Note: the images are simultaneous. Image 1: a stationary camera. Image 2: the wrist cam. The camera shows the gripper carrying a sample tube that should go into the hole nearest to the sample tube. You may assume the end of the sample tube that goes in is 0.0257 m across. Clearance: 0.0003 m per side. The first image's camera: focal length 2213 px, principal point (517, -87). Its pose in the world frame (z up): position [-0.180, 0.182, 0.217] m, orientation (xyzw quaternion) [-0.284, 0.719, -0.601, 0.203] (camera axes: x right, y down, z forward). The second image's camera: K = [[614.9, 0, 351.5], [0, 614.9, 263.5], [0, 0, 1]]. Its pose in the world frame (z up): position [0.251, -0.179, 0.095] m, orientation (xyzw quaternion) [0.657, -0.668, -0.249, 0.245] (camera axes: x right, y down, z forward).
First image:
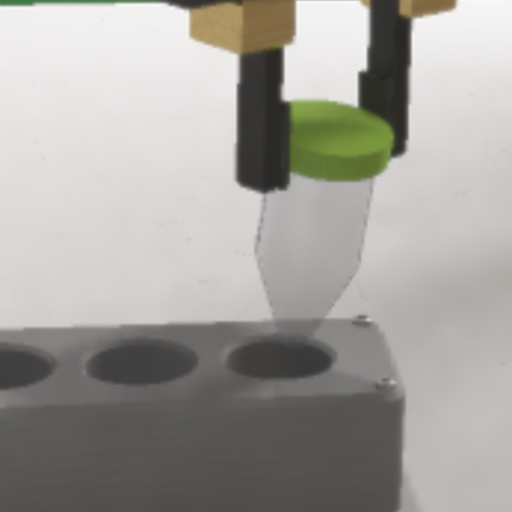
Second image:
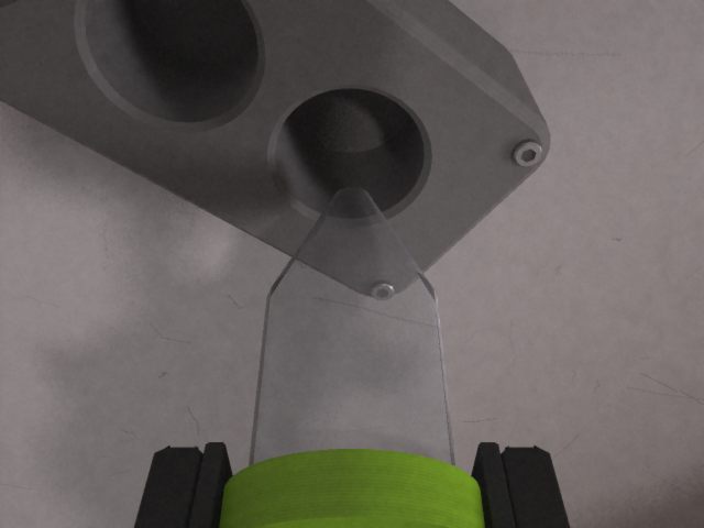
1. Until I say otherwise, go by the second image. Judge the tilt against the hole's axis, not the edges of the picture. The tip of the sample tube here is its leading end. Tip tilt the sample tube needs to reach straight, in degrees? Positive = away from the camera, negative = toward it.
+10°

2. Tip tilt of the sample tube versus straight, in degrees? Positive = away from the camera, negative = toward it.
-10°

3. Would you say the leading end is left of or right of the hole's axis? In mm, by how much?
0 mm

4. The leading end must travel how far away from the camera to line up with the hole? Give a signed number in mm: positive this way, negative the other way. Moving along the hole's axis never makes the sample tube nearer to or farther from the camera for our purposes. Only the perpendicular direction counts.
-4

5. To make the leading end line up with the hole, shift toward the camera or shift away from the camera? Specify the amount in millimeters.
4 mm toward
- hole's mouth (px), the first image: (278, 356)
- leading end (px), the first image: (293, 341)
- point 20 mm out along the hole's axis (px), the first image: (281, 279)
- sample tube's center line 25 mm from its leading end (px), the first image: (308, 250)
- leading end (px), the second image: (352, 199)
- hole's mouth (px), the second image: (349, 162)
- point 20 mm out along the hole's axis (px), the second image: (349, 232)
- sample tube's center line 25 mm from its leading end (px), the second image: (352, 319)
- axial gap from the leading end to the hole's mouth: 5 mm
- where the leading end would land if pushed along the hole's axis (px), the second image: (352, 183)
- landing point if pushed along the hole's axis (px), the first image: (292, 361)

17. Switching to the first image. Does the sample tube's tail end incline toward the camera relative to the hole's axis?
yes

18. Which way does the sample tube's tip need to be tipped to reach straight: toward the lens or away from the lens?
Toward the lens, by 7°.

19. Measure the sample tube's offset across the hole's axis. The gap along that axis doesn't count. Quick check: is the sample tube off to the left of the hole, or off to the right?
It's off to the right.
